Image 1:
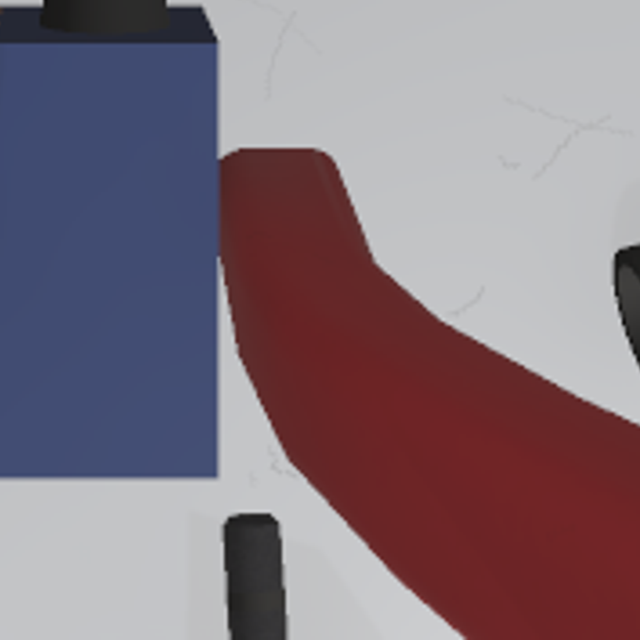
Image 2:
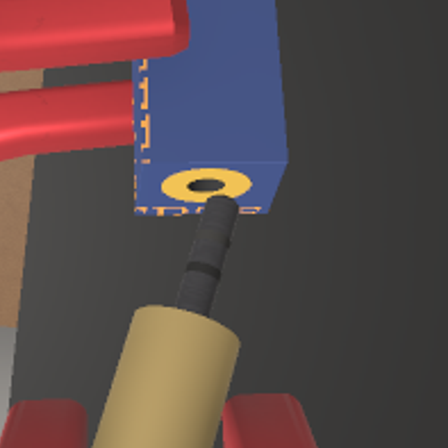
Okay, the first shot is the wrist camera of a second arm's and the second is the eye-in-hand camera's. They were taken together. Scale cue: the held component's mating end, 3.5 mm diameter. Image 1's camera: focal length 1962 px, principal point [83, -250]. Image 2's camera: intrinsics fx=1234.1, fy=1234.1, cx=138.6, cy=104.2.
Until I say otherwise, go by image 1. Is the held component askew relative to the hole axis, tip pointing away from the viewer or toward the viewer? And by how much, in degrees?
18 deg away
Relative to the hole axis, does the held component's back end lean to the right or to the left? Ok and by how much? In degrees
3 deg right
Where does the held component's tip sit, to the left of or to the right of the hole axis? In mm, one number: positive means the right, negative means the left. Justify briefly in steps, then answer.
Tip at [250, 514], hole at [104, 434]
Gap along the axis ≈ 5.1 mm
Pushed straight in, it lands at [250, 430]
Its miss has a component of 145.8 px to the right
Scale that way ≈ 16.57 px/mm
Offset = 145.8 / 16.57 = 8.8 mm
Final answer: +8.8
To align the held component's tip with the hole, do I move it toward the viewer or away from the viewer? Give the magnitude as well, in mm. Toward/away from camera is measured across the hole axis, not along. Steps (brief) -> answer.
Image 1: tip at [250, 514], hole at [104, 434]
Image 2: tip at [224, 200], hole at [206, 185]
Let g be the gap along the axis, d the offset away from image 1's camera, and s the offset to the right in image 1
s ≈ 8.8 mm
In image 1 it looks 4.5 mm out along the axis: 0.94 g - 0.34 d + 0.01 s = 4.5
In image 2 it looks 1.7 mm across the axis (right is positive): 1.0 d + 0.07 s = 1.7
Solving: g = 5.1 mm, d = 1.1 mm
Final answer: 1.1 mm toward
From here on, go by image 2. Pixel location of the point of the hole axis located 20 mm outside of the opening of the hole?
[215, 370]
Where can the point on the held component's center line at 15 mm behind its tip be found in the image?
[183, 339]
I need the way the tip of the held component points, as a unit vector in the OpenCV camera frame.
[0.29, -0.84, 0.46]
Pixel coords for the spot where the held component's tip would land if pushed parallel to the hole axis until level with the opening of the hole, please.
[221, 153]
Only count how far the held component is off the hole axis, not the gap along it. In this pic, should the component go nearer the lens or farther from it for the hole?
Farther
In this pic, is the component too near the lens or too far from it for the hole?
Too near
